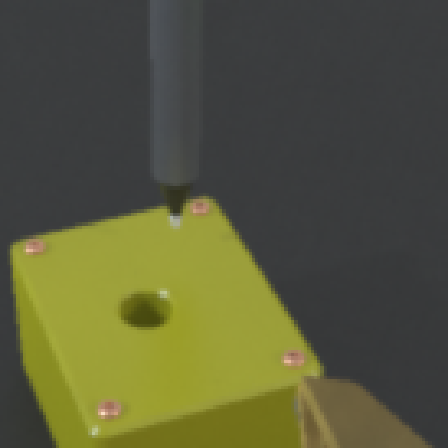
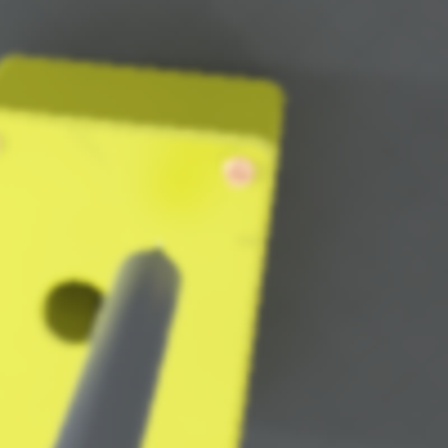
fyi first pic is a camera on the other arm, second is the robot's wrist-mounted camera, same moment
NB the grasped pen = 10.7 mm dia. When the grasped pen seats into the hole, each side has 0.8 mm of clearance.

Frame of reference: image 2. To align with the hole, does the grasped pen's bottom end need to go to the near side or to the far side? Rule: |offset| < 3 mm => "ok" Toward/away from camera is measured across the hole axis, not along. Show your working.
Image 2: leading end at (159, 247), hole at (76, 313)
Image 1: leading end at (175, 226), hole at (146, 307)
Let g be the gap along the axis, d the offset away from image 2's camera, and s the offset to the right in image 2
s ≈ 9.3 mm
In image 2 it looks -14.9 mm out along the axis: 0.39 g + 0.92 d - 0.04 s = -14.9
In image 1 it looks 19.0 mm out along the axis: 0.73 g - 0.68 d + 0.07 s = 19.0
Solving: g = 7.5 mm, d = -19.0 mm
Answer: far side
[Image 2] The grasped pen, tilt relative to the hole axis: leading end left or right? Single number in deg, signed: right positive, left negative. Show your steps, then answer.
Leading end at (159, 247)
50 mm back along its center line: (122, 369)
If it were straight, that would be at (122, 369)
The difference has a component of 0.0 px left
At about 7.47 px/mm, that's 0.0 / 7.47 = 0.0 mm
Its rear end leans asin(0.0 / 50) = 0° that way
Answer: 0
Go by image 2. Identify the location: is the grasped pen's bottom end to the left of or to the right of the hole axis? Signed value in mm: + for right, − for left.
+9.3
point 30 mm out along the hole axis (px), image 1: (144, 203)
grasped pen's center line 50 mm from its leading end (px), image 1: (176, 42)
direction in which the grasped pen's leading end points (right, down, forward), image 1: [-0.01, 0.72, 0.70]
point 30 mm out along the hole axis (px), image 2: (48, 384)
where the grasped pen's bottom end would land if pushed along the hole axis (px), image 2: (163, 232)
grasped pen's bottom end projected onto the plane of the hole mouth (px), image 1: (175, 250)
